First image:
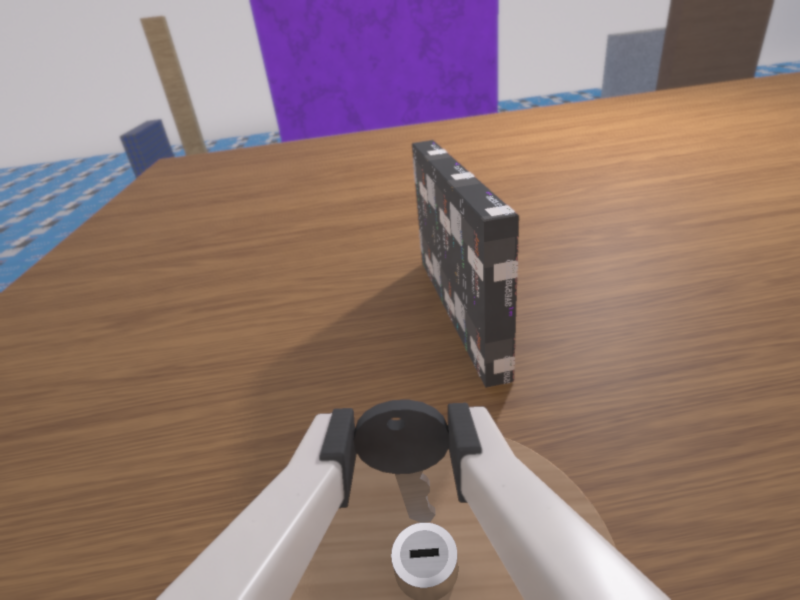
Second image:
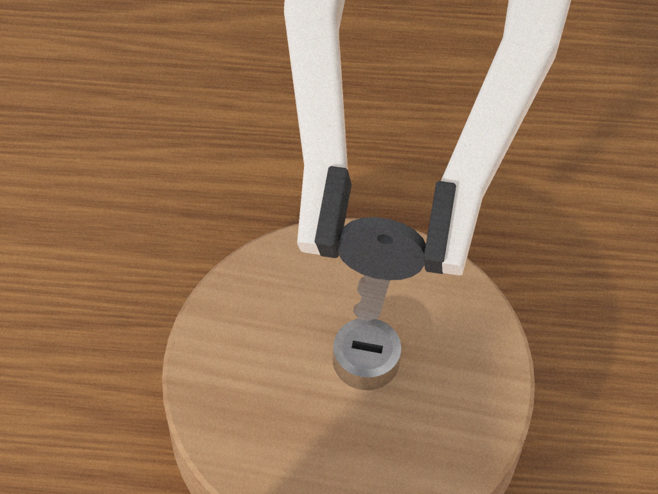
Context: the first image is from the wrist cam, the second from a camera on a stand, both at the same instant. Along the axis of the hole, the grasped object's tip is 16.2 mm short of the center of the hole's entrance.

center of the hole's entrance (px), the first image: (424, 553)
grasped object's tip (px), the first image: (425, 519)
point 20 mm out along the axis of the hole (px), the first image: (418, 511)
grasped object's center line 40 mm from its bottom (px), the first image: (395, 418)
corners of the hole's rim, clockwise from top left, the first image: (409, 550), (438, 547), (439, 556), (409, 558)
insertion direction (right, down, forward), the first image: [0.10, 0.85, 0.52]
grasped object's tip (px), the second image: (363, 316)
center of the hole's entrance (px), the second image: (367, 347)
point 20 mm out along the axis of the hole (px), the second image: (370, 310)
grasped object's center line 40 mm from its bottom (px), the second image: (386, 234)
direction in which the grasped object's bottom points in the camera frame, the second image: [-0.12, 0.55, 0.83]
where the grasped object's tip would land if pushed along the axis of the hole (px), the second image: (361, 345)
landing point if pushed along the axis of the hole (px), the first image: (430, 552)

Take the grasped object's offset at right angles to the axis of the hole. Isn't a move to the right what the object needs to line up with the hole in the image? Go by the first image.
No

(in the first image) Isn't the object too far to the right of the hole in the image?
Yes

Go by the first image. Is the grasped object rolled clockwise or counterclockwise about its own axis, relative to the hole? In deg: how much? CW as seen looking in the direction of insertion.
0 degrees

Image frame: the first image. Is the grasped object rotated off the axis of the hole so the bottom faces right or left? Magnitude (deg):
right, 6 degrees

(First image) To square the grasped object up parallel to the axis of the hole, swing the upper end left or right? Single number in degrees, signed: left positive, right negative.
-6
